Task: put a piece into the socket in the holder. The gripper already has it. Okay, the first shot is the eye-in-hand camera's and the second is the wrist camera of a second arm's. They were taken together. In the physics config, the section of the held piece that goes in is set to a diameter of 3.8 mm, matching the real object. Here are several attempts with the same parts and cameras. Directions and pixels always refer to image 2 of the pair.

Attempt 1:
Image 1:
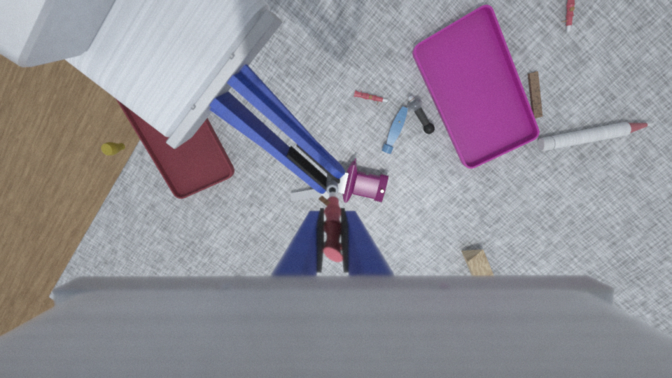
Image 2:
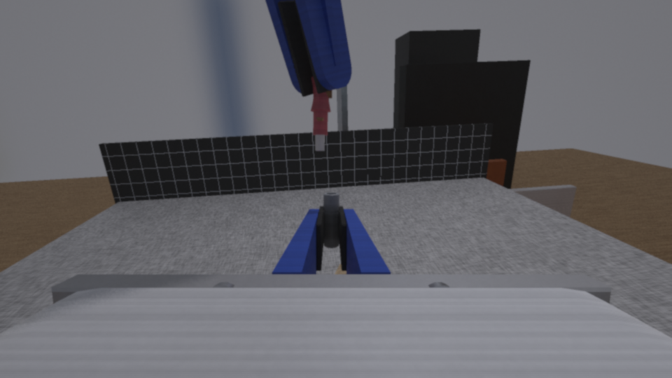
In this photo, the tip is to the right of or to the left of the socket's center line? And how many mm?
Left, 4.9 mm
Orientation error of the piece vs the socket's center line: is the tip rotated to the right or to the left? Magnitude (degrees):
Left, 2 deg
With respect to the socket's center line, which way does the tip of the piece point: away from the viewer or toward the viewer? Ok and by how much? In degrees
Toward, 1 deg
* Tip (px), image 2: [319, 150]
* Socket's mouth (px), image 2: [331, 193]
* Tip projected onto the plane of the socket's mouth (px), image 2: [320, 194]
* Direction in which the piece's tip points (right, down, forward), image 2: [-0.03, 0.99, 0.10]

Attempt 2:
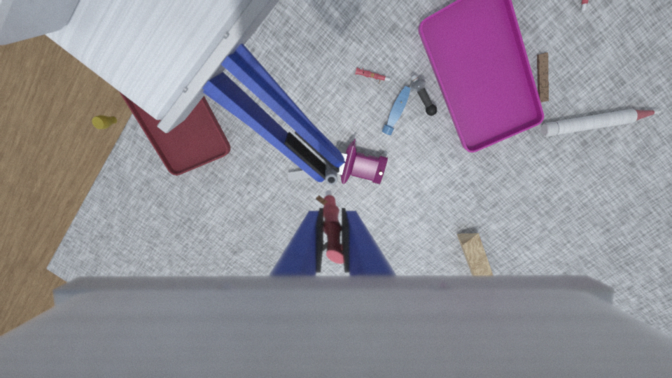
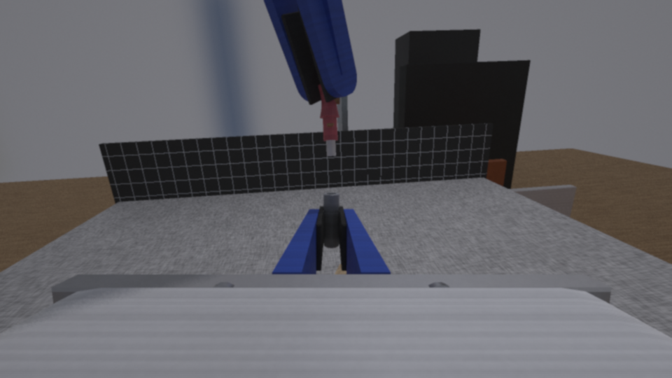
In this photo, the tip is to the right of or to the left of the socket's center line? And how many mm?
0.0 mm
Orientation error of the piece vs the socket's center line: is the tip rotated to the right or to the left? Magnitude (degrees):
Right, 3 deg
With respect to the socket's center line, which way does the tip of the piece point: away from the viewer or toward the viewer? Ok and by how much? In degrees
Toward, 3 deg
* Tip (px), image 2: [331, 155]
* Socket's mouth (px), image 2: [331, 193]
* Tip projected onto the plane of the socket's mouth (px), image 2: [331, 194]
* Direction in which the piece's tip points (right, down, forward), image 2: [0.05, 1.00, 0.08]

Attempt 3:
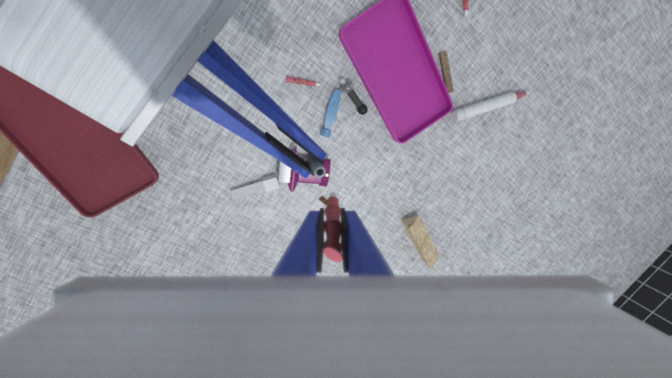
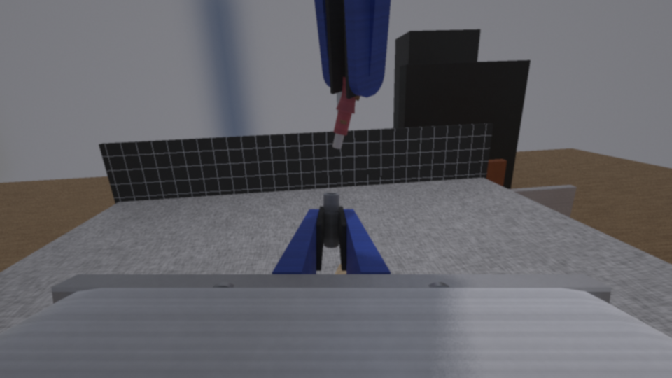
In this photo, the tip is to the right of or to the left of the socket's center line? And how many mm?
Right, 2.3 mm
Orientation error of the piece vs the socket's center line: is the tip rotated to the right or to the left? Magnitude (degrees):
Left, 13 deg
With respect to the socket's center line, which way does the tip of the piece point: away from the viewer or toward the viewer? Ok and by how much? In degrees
Away, 13 deg
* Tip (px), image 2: [336, 147]
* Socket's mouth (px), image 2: [331, 193]
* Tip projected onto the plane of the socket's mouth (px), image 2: [336, 192]
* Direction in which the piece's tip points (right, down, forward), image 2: [-0.22, 0.92, 0.34]
